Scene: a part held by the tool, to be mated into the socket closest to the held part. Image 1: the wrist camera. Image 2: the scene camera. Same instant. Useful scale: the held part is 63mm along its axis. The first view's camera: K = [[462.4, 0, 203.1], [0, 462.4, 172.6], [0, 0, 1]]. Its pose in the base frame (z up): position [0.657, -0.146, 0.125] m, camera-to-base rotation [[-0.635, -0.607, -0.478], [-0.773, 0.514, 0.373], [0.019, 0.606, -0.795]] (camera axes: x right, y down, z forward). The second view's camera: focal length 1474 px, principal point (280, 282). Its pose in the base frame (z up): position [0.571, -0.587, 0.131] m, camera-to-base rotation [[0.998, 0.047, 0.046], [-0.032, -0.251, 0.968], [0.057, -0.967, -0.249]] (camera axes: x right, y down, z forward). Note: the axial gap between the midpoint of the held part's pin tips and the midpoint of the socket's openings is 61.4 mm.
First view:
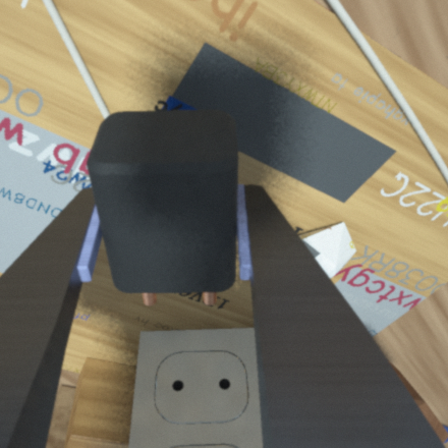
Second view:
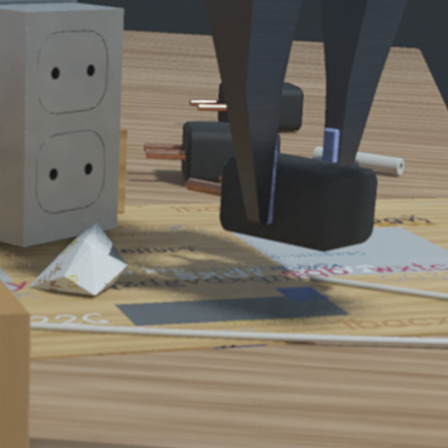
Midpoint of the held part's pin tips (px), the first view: (180, 300)
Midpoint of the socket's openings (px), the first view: (201, 384)
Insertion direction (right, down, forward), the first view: [0.03, 0.79, 0.61]
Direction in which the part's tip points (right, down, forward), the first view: [0.03, 0.79, 0.61]
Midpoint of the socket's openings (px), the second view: (71, 171)
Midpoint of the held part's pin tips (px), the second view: (205, 181)
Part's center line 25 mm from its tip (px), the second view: (261, 192)
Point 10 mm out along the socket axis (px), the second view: (90, 175)
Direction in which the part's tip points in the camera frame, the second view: [-0.81, -0.19, 0.56]
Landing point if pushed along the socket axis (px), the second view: (80, 157)
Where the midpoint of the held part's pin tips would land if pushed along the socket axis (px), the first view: (189, 397)
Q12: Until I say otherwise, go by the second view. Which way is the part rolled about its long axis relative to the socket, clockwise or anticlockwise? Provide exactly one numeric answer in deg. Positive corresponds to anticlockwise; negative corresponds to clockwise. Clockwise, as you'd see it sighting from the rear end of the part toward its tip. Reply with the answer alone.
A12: -2
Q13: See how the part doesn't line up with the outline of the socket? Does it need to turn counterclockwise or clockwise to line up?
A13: counterclockwise
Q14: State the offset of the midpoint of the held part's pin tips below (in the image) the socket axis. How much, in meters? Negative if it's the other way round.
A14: -0.0060
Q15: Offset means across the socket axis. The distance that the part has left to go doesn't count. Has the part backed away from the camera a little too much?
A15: Yes
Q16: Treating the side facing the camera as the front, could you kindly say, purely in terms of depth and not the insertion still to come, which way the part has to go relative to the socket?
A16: Toward the front
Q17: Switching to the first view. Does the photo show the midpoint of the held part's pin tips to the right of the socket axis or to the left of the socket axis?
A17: Left
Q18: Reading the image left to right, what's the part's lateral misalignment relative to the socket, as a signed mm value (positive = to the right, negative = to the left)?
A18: -5.3 mm
